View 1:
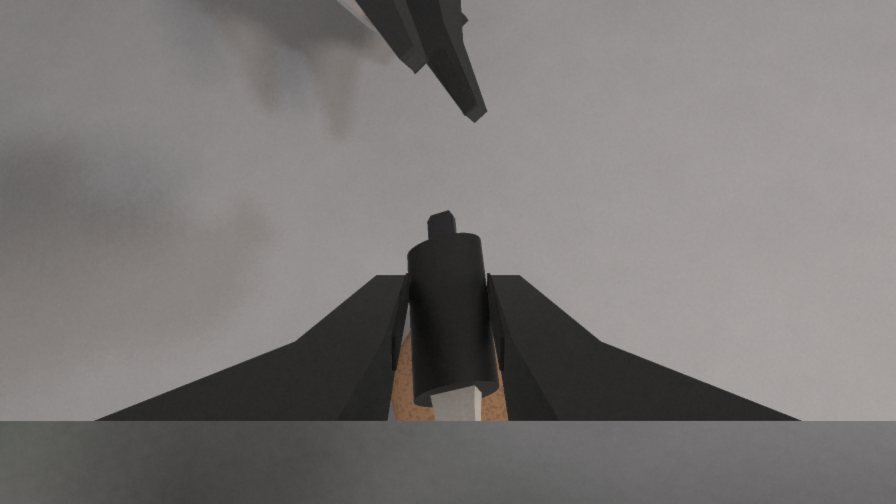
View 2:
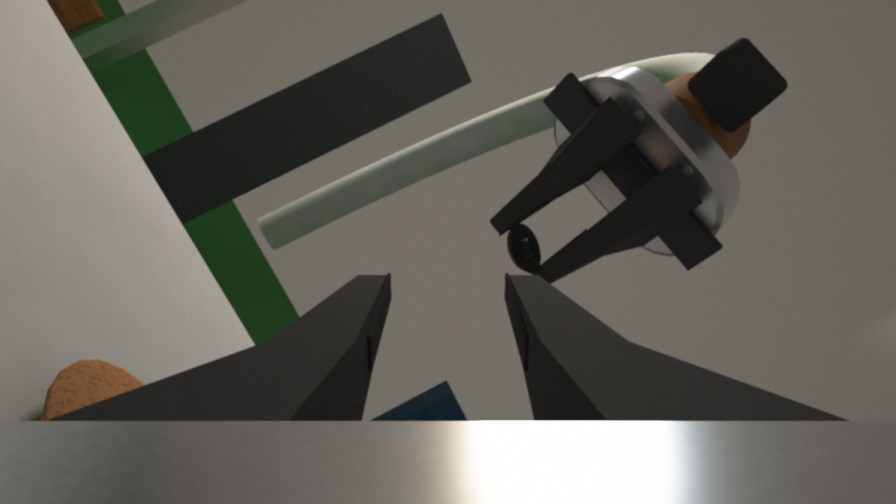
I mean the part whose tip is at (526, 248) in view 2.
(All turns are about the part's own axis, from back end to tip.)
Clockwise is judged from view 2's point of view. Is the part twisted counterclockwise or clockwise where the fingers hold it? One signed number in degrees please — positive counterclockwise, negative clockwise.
-21
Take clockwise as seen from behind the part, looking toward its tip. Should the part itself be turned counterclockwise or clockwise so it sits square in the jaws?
clockwise
